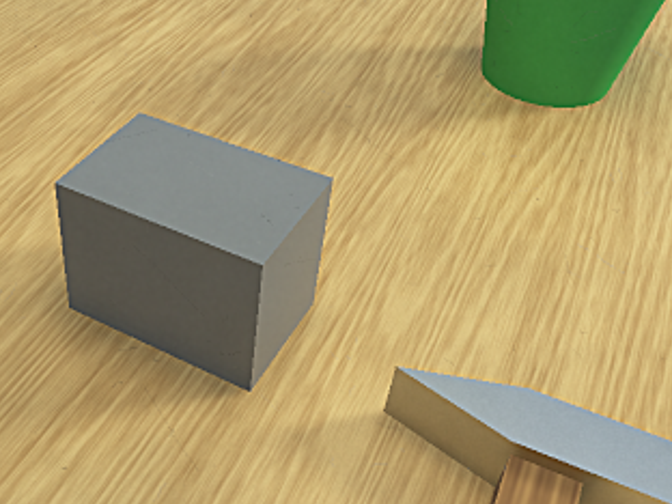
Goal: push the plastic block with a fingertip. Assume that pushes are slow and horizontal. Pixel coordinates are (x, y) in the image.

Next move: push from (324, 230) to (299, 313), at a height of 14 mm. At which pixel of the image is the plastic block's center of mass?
(192, 247)

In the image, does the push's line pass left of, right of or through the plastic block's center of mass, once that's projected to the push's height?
Right of it

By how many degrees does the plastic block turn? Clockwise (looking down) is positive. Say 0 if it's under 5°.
27
